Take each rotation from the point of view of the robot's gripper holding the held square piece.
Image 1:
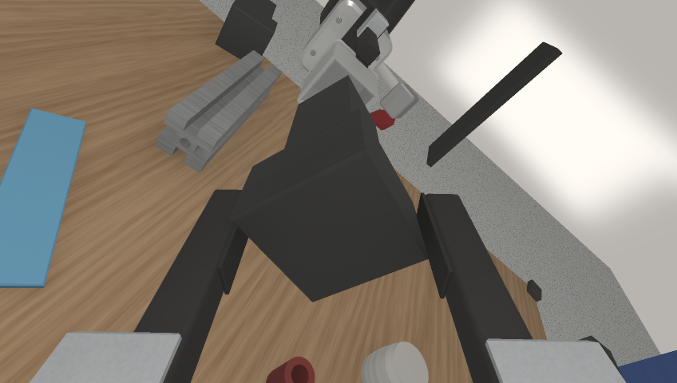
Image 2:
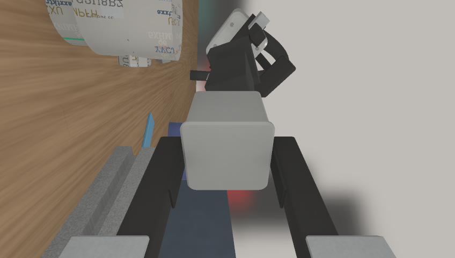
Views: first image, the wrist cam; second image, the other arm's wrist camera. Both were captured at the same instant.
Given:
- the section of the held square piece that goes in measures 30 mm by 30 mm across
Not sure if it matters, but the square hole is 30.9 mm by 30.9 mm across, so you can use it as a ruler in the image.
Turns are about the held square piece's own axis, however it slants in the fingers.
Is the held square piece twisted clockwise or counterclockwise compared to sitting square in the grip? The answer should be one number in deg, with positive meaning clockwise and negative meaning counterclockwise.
-31
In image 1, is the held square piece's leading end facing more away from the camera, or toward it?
away
